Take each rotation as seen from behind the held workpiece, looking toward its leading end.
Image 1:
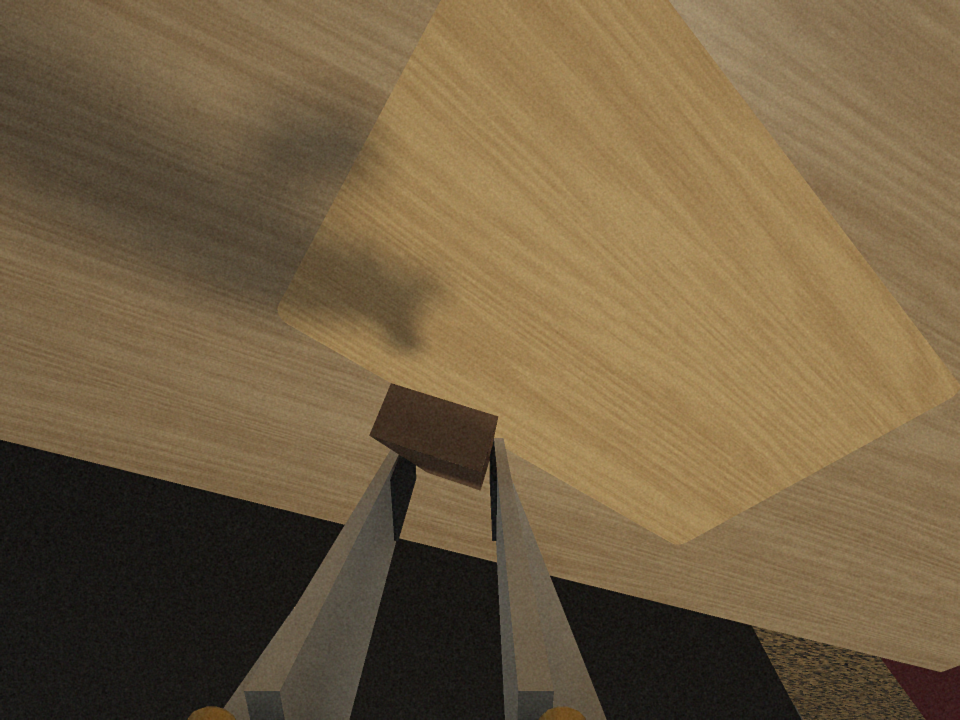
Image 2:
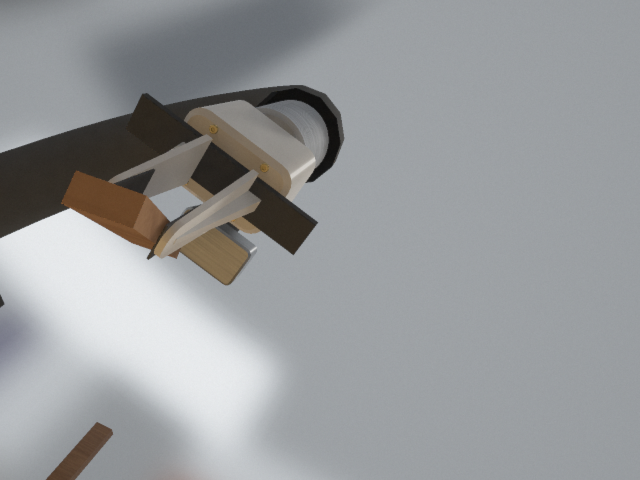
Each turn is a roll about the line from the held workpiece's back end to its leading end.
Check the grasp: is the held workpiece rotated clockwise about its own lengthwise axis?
Yes
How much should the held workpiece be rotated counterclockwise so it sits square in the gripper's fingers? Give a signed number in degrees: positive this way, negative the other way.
18
